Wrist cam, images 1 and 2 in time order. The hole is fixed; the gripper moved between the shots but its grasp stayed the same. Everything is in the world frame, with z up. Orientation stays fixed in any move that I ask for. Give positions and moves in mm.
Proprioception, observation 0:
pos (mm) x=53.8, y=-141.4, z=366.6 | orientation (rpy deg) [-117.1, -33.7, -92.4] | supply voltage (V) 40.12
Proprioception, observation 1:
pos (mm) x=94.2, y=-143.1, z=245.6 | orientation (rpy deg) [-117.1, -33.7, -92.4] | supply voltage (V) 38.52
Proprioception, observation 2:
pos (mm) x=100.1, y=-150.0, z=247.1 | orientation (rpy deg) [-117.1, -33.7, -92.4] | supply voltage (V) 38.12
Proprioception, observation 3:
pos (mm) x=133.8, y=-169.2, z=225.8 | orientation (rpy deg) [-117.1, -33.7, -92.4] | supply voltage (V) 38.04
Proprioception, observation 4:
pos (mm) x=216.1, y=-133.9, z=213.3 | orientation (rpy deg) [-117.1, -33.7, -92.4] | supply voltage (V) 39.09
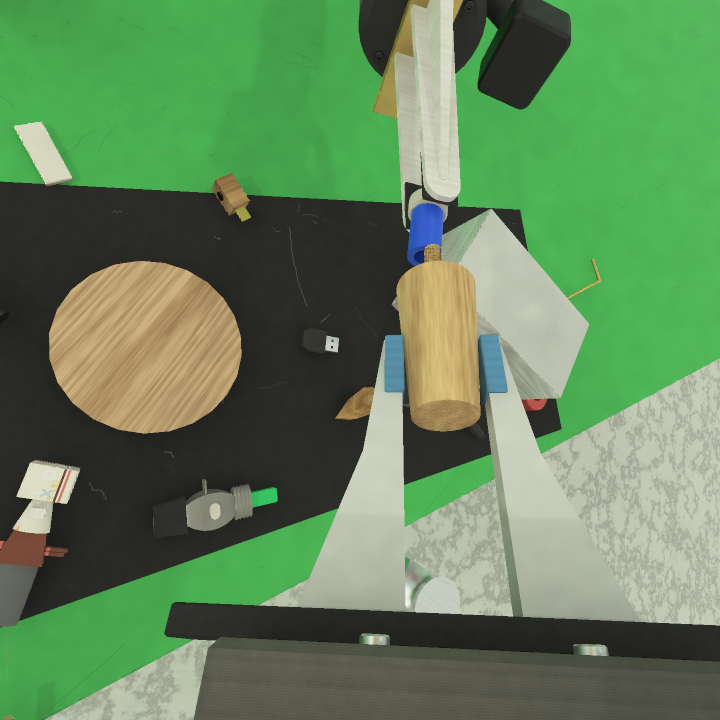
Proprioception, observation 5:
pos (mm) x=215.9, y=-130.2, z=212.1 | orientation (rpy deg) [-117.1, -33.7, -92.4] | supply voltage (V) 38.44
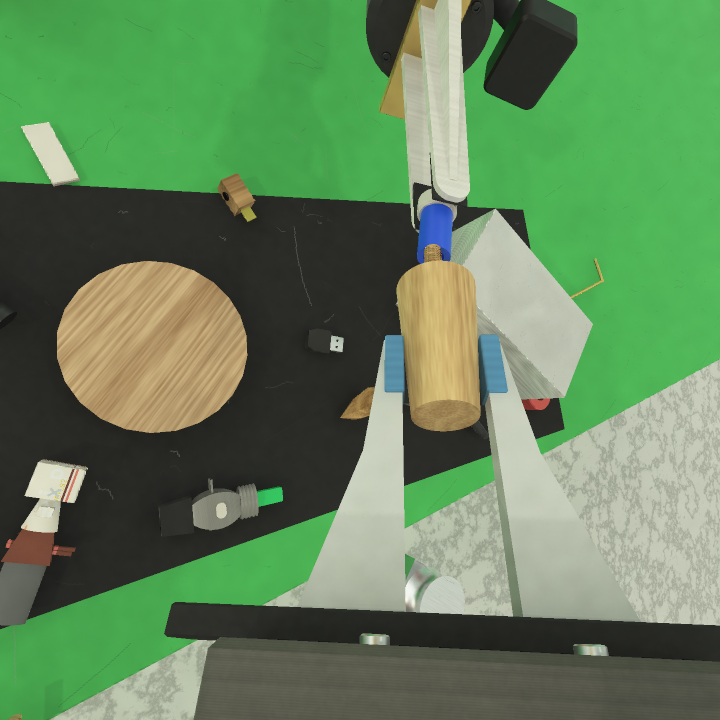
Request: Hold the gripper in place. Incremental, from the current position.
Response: x=0.0, y=0.0, z=0.0
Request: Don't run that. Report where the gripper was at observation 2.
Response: x=100.1, y=-150.0, z=247.1
